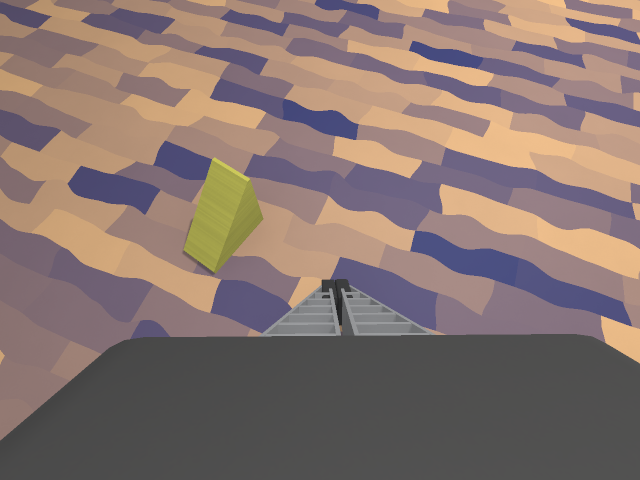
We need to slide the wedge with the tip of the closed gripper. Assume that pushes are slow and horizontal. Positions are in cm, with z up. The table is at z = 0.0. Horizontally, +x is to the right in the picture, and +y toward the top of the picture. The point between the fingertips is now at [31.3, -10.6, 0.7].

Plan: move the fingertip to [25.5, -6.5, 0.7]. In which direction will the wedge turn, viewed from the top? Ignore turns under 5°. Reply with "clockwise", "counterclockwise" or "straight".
straight
